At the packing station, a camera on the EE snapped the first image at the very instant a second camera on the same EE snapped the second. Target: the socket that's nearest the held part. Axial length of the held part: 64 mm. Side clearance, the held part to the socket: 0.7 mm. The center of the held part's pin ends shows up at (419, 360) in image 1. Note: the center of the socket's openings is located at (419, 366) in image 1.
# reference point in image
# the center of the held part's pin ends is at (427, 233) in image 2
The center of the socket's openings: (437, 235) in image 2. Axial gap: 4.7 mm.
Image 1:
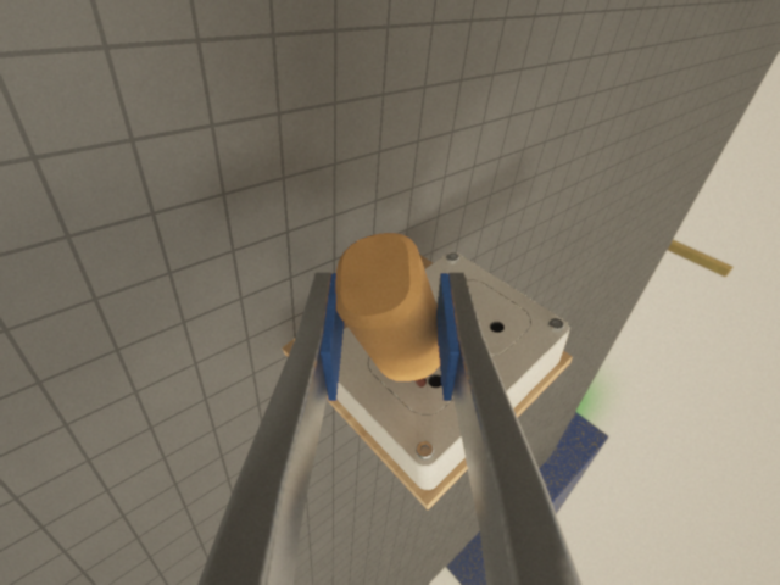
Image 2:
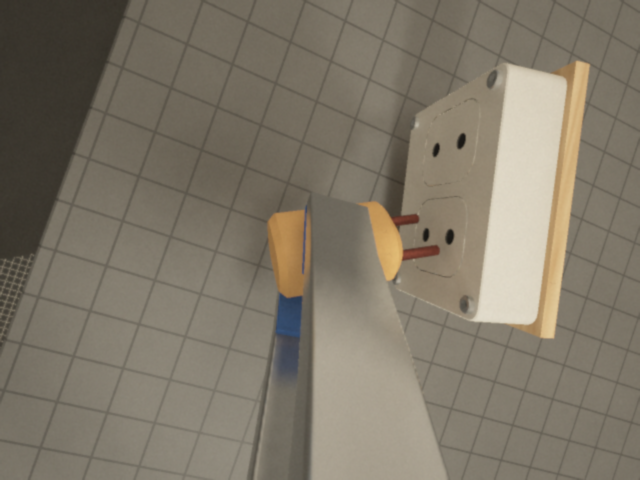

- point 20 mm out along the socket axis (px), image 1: (416, 338)
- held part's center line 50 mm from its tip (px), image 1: (387, 298)
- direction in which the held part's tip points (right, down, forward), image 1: [0.26, 0.51, 0.82]
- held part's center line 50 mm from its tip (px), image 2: (310, 250)
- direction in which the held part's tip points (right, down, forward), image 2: [0.97, -0.14, 0.22]
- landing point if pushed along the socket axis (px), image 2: (437, 234)
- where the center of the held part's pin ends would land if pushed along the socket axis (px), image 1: (420, 366)
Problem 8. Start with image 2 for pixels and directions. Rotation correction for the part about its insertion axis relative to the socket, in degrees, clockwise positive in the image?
-42
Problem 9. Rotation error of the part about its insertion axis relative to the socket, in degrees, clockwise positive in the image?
+42
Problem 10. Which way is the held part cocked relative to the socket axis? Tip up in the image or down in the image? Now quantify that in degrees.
up, 14 deg
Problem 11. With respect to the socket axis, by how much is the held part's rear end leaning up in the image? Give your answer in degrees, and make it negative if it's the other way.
-14
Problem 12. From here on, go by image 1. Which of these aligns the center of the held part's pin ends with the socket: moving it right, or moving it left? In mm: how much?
left, 1 mm
